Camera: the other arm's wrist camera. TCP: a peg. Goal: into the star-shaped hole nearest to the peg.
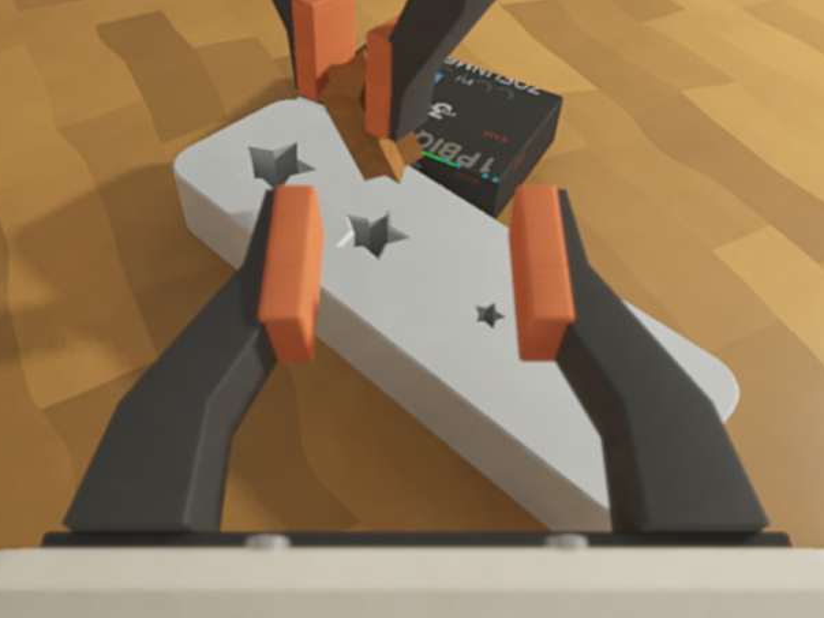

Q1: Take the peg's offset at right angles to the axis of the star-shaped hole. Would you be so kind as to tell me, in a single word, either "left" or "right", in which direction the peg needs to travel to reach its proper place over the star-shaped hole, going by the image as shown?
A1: left

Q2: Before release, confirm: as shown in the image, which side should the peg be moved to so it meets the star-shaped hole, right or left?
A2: Left

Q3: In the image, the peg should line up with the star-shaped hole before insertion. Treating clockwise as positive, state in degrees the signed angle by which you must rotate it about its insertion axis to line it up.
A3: +4°

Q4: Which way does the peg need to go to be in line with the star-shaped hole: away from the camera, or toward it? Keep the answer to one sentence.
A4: It needs to go toward the camera.

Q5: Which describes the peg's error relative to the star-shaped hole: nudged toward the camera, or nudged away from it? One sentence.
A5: It's nudged away from the camera.

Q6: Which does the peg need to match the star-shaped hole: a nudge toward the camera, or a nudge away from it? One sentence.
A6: It needs a nudge toward the camera.

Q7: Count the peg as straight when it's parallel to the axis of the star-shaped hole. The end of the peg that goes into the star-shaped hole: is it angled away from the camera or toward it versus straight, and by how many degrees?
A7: Away from the camera, 9°

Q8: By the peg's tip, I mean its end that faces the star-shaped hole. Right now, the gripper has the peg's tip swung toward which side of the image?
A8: Right

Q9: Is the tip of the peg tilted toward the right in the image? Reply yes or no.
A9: yes
